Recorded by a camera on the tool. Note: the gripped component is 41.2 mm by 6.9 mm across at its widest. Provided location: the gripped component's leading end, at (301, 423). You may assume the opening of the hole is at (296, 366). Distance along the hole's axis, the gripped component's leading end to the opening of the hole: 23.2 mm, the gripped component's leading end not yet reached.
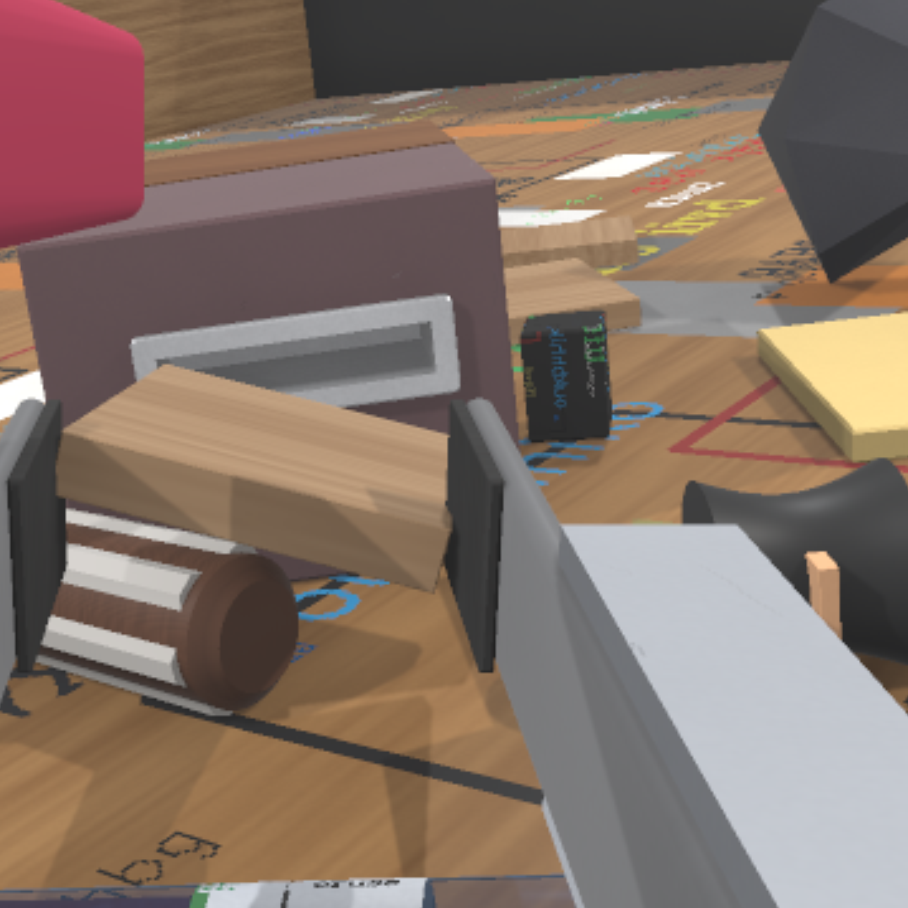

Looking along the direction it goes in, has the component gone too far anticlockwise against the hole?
No
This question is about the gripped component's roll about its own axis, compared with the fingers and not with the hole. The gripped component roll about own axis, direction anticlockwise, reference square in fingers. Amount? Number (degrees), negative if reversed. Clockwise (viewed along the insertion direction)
-13
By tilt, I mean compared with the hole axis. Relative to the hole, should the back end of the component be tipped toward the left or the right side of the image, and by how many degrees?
Toward the right side, 7 degrees
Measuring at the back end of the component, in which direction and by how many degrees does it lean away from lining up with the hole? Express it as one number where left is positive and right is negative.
+7°
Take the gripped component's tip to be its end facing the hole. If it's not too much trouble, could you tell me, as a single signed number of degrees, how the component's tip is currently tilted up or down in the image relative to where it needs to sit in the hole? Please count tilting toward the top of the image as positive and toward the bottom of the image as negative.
-7°
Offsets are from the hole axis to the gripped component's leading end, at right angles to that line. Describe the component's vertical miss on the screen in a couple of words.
Too far down
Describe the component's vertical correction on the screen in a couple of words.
Move it up
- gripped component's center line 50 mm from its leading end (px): (259, 491)
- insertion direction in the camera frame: [0.00, -0.32, 0.95]
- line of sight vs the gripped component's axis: 10°
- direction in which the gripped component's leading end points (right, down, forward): [0.12, -0.20, 0.97]
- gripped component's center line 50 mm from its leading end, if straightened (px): (314, 545)
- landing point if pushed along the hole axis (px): (297, 382)
